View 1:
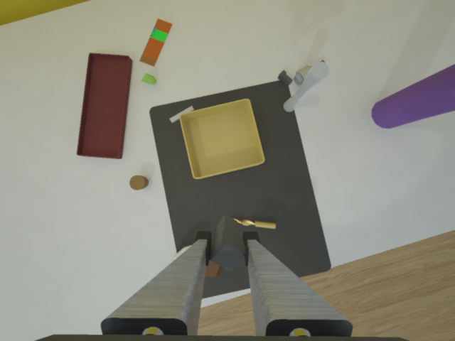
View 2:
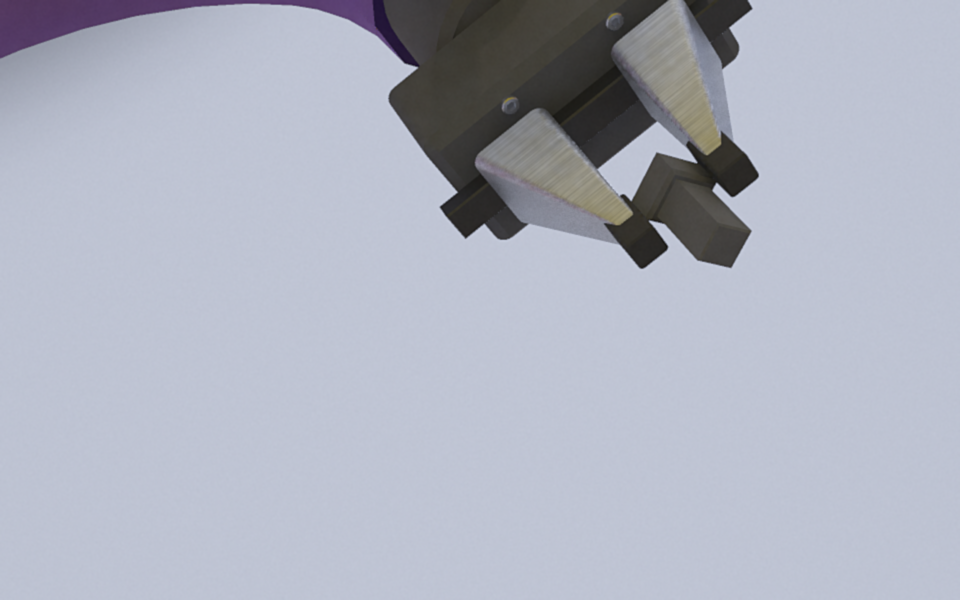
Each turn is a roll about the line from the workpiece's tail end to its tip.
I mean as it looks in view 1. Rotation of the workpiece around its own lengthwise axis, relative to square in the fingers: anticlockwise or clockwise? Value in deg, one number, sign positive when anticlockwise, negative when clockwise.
-31
